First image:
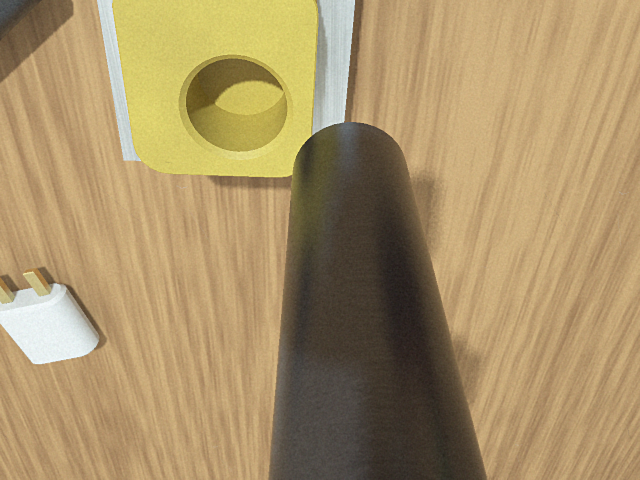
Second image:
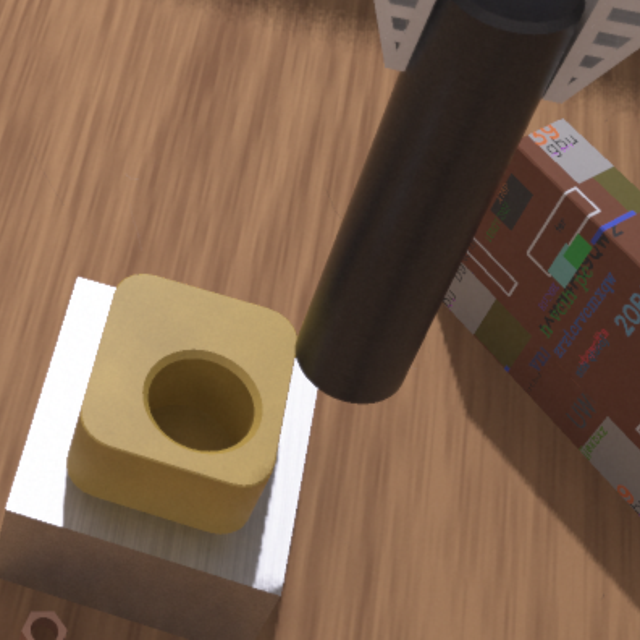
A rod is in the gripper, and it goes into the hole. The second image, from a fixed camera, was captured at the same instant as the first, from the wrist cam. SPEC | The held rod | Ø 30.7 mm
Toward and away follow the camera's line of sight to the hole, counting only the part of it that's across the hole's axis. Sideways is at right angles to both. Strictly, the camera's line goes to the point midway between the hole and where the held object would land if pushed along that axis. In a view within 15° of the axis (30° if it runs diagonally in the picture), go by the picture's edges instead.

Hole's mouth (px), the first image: [236, 110]
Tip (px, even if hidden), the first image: [349, 172]
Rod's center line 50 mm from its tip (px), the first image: [359, 290]
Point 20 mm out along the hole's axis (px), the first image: [231, 140]
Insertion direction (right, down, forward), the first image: [-0.03, -0.62, 0.79]
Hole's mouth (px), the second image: [202, 400]
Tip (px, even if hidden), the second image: [348, 362]
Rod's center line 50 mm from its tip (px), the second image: [399, 245]
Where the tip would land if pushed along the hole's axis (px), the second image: [312, 429]
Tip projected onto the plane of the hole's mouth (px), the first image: [341, 110]
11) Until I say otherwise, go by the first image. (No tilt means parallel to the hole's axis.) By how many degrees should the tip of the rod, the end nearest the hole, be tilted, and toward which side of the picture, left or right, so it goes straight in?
2° to the left
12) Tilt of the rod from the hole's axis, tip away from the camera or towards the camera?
Away
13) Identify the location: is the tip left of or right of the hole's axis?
Right
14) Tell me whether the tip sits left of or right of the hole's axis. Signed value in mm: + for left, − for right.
-33.4
